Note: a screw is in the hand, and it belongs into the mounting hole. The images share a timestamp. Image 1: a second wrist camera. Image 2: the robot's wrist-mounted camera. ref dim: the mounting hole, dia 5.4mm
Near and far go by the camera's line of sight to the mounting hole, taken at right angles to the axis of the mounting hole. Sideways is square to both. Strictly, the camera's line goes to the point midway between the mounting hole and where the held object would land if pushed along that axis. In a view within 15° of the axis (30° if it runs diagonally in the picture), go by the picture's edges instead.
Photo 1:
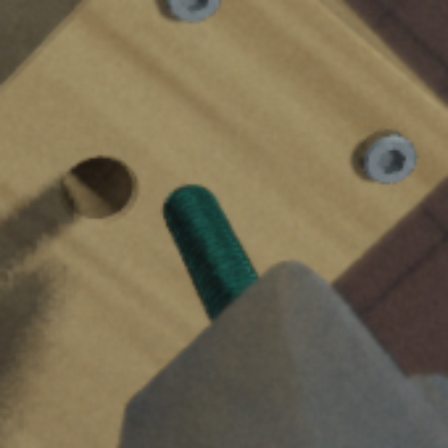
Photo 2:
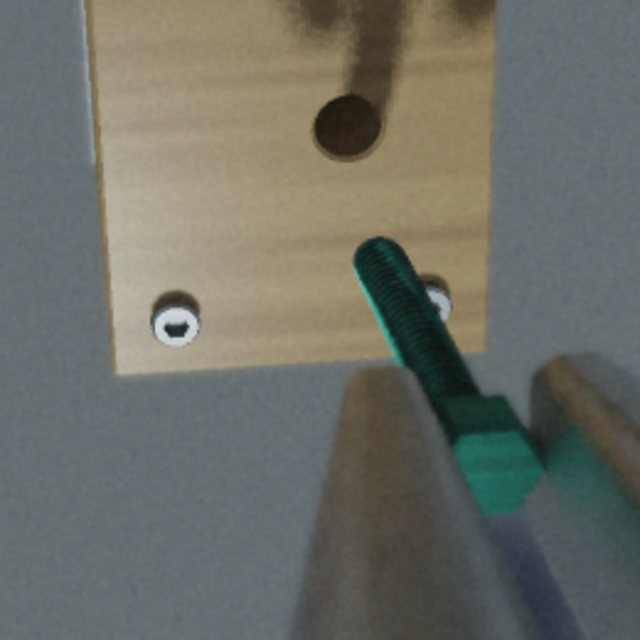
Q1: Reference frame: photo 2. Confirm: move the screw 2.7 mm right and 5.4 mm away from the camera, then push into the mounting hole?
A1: No. That move goes the wrong way. Move the screw 2.7 mm right and 5.4 mm towards the camera. Then push it straight in.
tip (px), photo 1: (189, 208)
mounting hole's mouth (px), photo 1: (99, 190)
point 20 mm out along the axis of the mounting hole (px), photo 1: (167, 370)
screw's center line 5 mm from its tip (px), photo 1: (211, 251)
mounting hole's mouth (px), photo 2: (348, 128)
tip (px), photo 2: (378, 259)
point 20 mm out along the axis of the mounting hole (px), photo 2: (428, 268)
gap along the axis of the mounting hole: 9.4 mm
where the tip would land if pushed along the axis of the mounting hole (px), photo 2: (346, 195)
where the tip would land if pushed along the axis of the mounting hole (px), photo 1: (155, 138)
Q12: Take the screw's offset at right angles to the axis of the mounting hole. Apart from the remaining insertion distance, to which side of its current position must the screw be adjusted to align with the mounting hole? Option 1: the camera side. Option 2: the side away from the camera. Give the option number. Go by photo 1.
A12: 2
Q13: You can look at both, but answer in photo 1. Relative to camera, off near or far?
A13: Near
